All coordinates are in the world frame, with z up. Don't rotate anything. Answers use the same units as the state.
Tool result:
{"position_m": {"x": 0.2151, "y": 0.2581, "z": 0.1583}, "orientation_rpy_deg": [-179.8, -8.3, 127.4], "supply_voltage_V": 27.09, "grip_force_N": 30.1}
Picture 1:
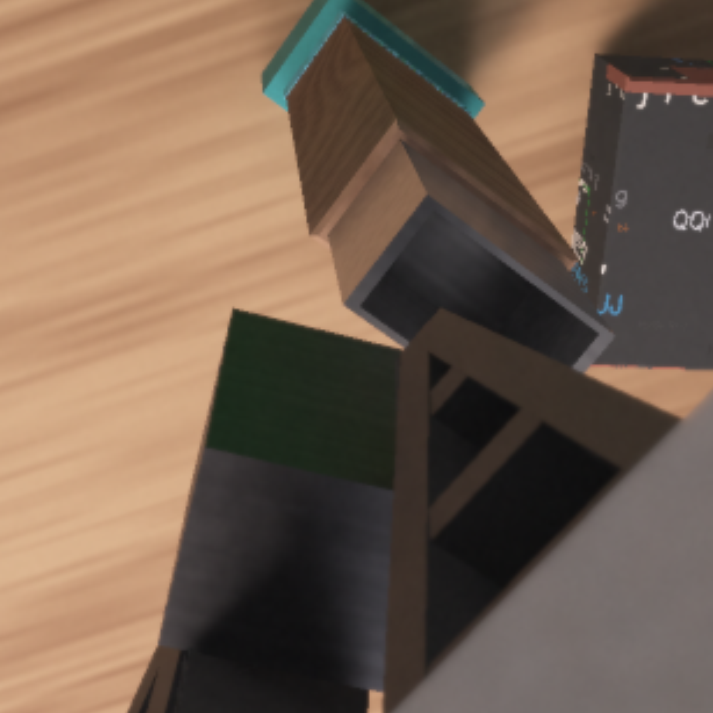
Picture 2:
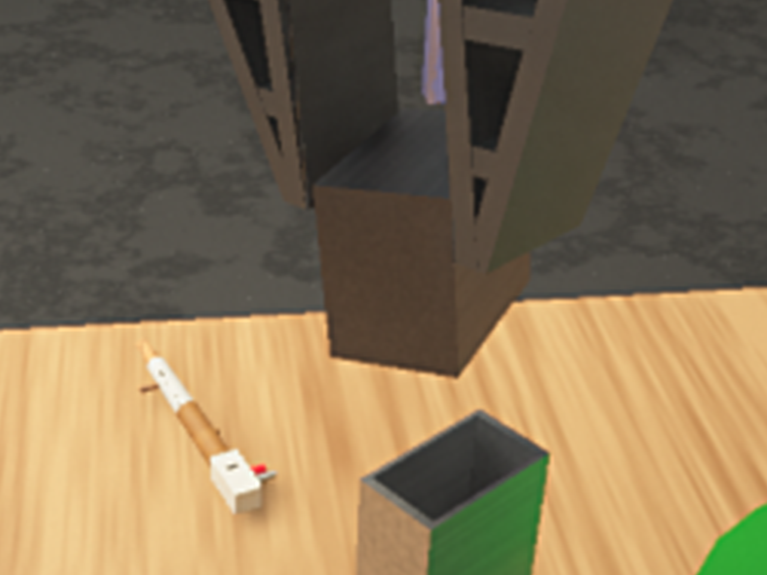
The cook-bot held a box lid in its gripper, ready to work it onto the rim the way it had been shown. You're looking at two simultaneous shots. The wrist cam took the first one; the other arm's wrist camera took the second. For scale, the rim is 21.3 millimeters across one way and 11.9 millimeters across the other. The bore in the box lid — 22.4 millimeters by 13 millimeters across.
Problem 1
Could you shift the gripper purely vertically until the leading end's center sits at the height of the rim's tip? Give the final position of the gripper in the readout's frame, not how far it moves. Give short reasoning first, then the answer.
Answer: Now at {"x": 0.2151, "y": 0.2581, "z": 0.1583}
Move by {"x": 0.0000, "y": 0.0000, "z": -0.0135}
x: 0.2151 + 0.0000 = 0.2151
y: 0.2581 + 0.0000 = 0.2581
z: 0.1583 - 0.0135 = 0.1448
=> {"x": 0.2151, "y": 0.2581, "z": 0.1448}
